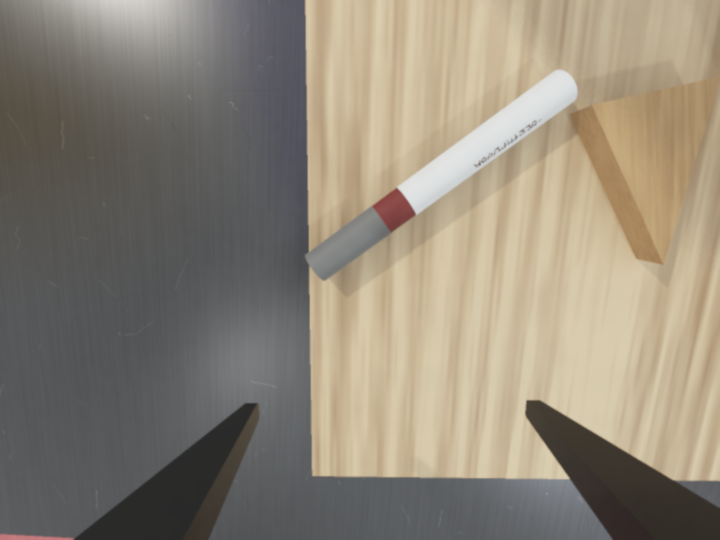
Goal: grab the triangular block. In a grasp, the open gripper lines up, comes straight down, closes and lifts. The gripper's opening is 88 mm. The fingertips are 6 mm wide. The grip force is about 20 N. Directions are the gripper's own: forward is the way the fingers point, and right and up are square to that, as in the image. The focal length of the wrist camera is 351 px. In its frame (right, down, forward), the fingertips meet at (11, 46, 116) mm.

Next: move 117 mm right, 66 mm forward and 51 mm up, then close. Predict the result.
It's held firmly, and lifts cleanly.

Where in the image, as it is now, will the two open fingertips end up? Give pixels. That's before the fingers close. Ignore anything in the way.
(530, 232) and (711, 230)

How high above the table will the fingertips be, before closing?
7 mm

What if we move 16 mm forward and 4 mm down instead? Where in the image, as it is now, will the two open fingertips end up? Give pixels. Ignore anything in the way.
(270, 393) and (504, 391)

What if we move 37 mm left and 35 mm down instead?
(161, 501) and (412, 499)

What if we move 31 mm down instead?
(265, 490) and (518, 488)

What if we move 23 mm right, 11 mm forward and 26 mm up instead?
(330, 322) and (585, 319)
